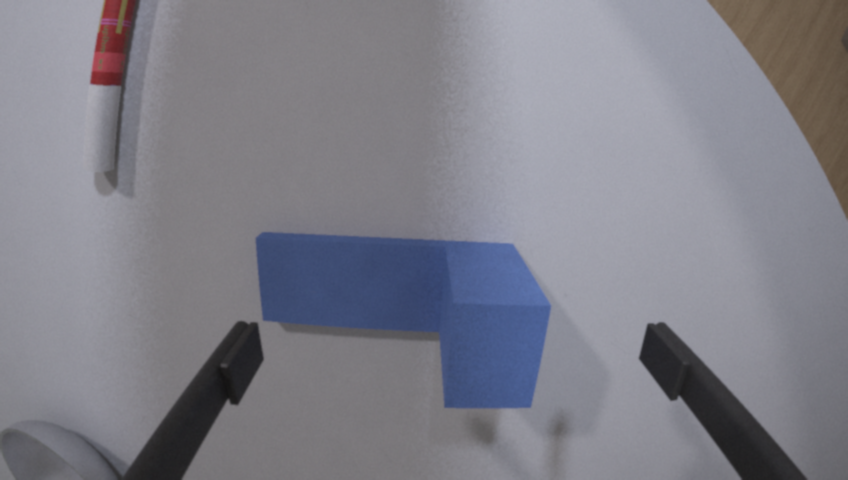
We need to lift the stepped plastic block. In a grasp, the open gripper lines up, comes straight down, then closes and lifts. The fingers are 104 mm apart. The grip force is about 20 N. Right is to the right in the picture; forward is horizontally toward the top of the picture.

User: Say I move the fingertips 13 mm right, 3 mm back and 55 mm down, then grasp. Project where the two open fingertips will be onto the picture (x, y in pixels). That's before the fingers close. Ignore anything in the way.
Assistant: [342, 274] and [609, 275]

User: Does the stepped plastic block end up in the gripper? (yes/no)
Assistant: yes

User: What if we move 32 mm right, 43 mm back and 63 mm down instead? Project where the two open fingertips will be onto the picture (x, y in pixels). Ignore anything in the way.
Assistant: [397, 354] and [625, 348]

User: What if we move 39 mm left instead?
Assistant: [144, 331] and [507, 348]
